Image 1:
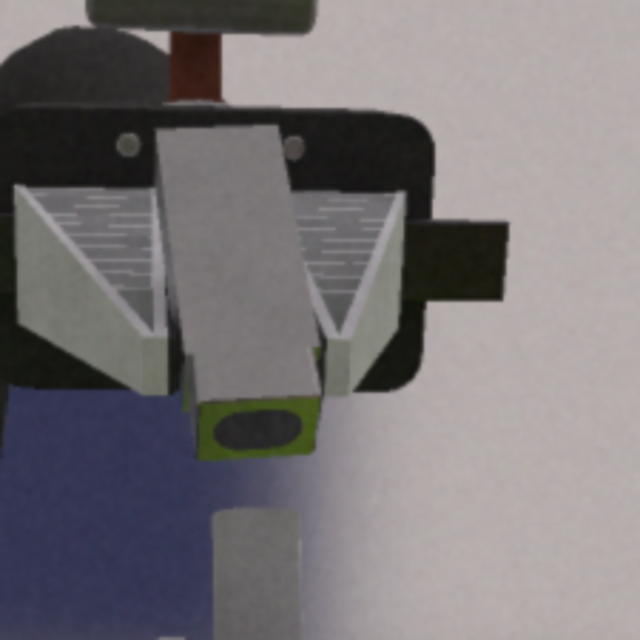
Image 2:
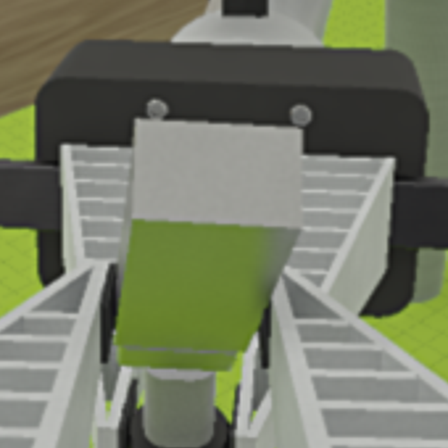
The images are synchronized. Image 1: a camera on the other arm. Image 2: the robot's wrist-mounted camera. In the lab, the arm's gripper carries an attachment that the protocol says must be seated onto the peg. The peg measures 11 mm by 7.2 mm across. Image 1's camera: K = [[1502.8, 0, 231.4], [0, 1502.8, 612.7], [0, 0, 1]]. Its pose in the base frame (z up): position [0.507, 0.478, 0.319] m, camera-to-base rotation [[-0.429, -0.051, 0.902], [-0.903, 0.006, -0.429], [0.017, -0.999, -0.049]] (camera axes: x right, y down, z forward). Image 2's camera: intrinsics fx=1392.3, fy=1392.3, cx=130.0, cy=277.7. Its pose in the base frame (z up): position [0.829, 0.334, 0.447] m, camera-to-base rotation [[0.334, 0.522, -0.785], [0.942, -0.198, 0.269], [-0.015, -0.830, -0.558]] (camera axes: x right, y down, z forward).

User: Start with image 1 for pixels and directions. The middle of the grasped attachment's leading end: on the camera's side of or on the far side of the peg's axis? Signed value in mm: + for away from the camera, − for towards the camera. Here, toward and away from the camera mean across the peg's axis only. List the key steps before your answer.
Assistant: Image 1: leading end at [258, 430], peg at [256, 516]
Image 2: leading end at [175, 328], peg at [180, 360]
Let g be the gap along the axis, d the offset away from image 1's camera, and s the offset to the right in image 1
s ≈ 0.4 mm
In image 1 it looks 11.1 mm out along the axis: 0.96 g - 0.28 d = 11.1
In image 2 it looks 4.5 mm out along the axis: 0.61 g - 0.79 d + 0.06 s = 4.5
Solving: g = 12.8 mm, d = 4.2 mm
Answer: 4.2
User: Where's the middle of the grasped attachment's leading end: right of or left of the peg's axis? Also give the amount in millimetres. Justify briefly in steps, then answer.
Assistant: Leading end at [258, 430], peg at [256, 516]
Gap along the axis ≈ 12.8 mm
Pushed straight on, it lands at [259, 525]
Its miss has a component of 3.0 px right
Scale that way ≈ 7.93 px/mm
Offset = 3.0 / 7.93 = 0.4 mm
Answer: right, 0.4 mm
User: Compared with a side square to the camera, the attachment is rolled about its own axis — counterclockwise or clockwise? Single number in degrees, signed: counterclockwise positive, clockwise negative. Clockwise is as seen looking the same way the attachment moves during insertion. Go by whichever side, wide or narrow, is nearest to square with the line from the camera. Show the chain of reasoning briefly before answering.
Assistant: Across its leading end, its midline runs from [196, 433] to [319, 426]
Square to the camera, that would run from [197, 440] to [319, 420]
So it's rolled about 9° counterclockwise
Answer: 9
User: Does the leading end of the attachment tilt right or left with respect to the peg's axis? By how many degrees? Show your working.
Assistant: Leading end at [258, 430]
50 mm back along its center line: [216, 165]
If it were straight, that would be at [253, 82]
The difference has a component of 39.2 px left
At about 7.05 px/mm, that's 39.2 / 7.05 = 5.6 mm
Its tail end leans asin(5.6 / 50) = 6° that way, so its leading end points right
Answer: right, 6°
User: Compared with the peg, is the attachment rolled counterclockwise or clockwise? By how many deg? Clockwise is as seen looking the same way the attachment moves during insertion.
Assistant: counterclockwise, 1°
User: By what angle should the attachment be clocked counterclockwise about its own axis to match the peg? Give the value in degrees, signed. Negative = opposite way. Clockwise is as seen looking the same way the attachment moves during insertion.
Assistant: -1
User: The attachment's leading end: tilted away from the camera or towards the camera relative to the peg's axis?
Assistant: towards
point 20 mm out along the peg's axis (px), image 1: [254, 365]
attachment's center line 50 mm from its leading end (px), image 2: [216, 179]
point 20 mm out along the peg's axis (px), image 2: [182, 272]
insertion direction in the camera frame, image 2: [0.02, 0.65, 0.76]
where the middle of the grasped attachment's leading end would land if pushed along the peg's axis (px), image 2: [174, 382]
